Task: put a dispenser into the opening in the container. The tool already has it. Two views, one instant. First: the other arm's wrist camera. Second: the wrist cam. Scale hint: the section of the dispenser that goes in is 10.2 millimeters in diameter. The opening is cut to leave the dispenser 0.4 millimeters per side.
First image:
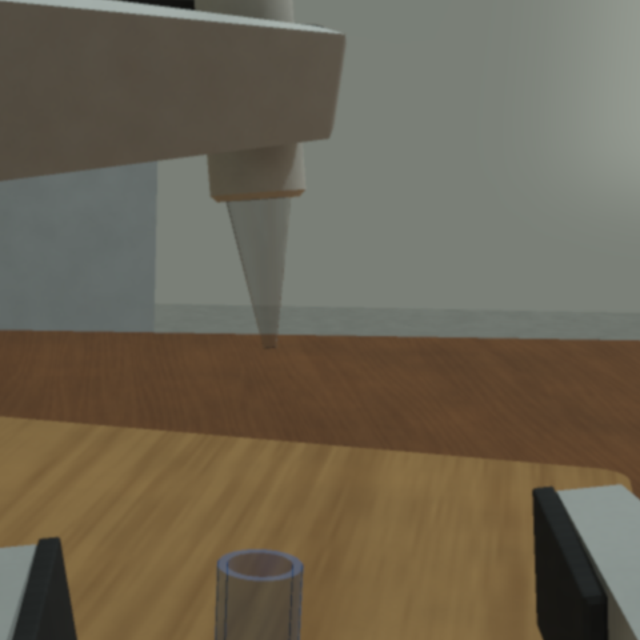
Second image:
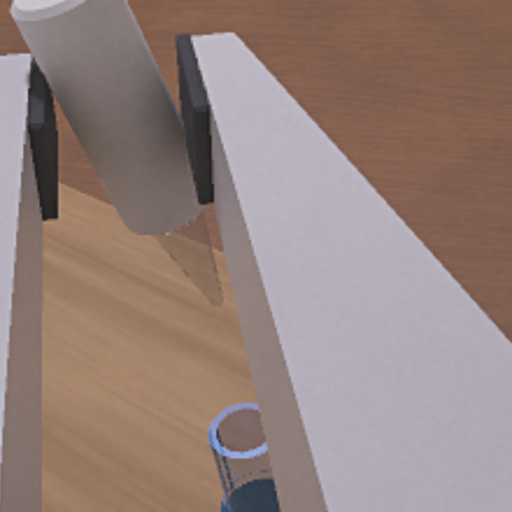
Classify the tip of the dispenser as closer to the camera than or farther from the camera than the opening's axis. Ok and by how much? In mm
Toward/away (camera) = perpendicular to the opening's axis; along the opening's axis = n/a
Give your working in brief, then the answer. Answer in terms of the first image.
The first image: bottom at [269, 347], opening at [260, 564]
The second image: bottom at [217, 301], opening at [244, 429]
Let g be the gap along the axis, d the offset away from the first image's camera, and s the offset to the right in the first image
s ≈ 0.1 mm
In the first image it looks 33.6 mm out along the axis: 0.93 g + 0.36 d = 33.6
In the second image it looks 0.8 mm across the axis (right is positive): -0.77 d + 0.64 s = 0.8
Solving: g = 36.5 mm, d = -1.0 mm
=> closer, 1.0 mm
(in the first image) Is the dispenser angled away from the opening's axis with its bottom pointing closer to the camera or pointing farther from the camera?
closer
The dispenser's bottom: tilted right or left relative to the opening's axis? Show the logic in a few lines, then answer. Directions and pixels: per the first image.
Bottom at [269, 347]
50 mm back along its center line: [245, 21]
If it were straight, that would be at [283, 18]
The difference has a component of 38.7 px left
At about 6.67 px/mm, that's 38.7 / 6.67 = 5.8 mm
Its top leans asin(5.8 / 50) = 7° that way, so its bottom points right
=> right
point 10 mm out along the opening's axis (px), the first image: [262, 506]
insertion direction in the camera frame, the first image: [-0.05, 0.97, 0.24]
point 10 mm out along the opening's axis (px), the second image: [236, 398]
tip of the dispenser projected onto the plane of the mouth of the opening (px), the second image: [248, 430]
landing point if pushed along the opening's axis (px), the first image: [260, 566]
